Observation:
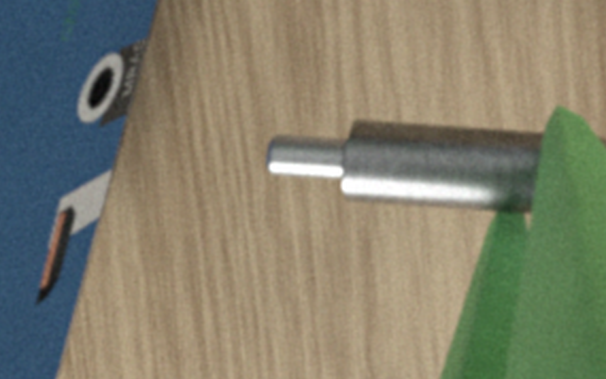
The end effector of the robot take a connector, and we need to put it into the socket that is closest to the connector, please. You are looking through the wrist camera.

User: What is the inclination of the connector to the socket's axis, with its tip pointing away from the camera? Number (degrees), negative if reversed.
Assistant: -4
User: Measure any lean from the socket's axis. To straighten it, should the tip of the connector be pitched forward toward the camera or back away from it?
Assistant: The tip should be pitched back away from the camera.
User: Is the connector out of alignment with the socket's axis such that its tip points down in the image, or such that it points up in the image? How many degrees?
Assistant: Down, 16°
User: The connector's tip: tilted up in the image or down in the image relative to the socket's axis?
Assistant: Down
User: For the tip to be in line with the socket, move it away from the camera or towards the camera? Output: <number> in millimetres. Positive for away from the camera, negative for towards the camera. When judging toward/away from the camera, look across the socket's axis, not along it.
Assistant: 0.6
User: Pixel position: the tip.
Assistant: (269, 154)
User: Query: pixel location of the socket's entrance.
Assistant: (100, 87)
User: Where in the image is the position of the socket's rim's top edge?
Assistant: (111, 66)
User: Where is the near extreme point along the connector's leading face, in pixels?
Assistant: (266, 152)
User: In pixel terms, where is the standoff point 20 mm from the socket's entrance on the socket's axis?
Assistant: (230, 136)
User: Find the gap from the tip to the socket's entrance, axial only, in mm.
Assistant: 26.2 mm
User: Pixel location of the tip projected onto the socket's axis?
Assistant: (271, 152)
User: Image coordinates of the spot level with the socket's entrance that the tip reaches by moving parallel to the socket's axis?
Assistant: (98, 89)
